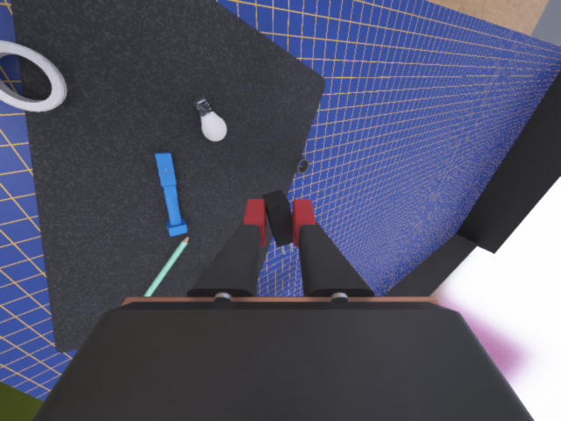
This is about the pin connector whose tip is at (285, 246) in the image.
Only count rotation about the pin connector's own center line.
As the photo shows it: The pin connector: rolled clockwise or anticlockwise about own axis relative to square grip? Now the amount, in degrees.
anticlockwise, 13°
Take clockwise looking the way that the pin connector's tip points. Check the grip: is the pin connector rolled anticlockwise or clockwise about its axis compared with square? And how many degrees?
anticlockwise, 13°
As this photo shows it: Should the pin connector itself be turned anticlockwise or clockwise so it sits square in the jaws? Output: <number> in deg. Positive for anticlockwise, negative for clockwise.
-13
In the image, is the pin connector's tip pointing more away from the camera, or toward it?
away
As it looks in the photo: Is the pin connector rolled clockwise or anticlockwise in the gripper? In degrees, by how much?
anticlockwise, 13°
